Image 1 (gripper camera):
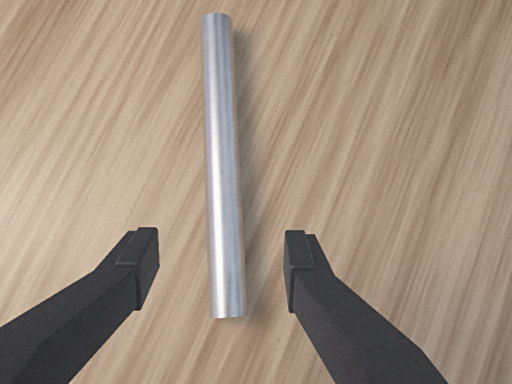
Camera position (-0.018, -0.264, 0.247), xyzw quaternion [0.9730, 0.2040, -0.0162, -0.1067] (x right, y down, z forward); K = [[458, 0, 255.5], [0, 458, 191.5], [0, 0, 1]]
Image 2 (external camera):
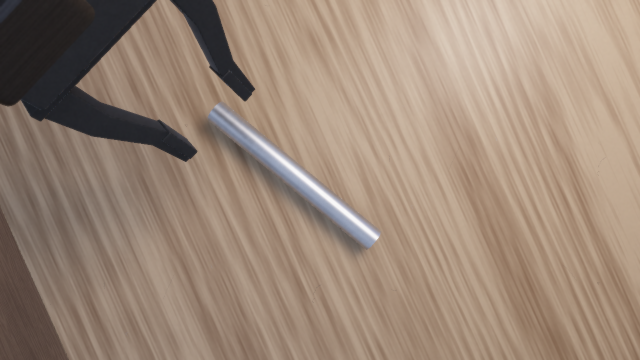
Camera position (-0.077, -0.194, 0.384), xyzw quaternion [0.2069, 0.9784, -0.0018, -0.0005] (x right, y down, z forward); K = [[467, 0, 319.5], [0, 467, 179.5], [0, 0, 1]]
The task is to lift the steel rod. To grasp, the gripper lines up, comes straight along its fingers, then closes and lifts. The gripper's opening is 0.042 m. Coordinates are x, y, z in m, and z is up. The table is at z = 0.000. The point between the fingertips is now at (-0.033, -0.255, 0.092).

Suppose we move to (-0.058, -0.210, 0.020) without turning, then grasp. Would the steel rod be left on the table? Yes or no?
Yes
